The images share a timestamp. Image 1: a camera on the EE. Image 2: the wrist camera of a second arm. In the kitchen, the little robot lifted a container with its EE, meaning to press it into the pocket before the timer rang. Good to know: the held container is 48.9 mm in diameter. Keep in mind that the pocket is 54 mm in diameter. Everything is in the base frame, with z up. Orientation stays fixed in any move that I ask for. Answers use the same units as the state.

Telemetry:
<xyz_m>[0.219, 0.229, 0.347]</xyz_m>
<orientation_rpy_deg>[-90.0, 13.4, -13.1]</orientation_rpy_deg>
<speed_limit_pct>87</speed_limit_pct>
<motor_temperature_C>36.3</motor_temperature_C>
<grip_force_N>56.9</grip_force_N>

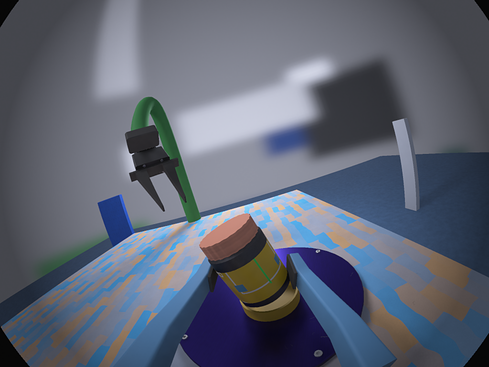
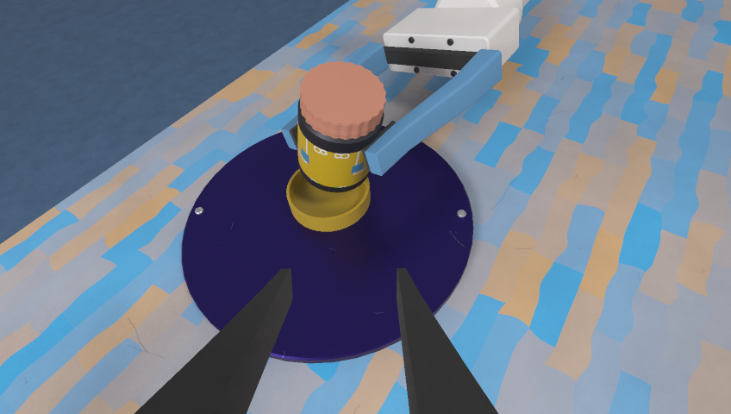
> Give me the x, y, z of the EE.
[0.219, 0.229, 0.347]

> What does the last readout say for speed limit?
87%
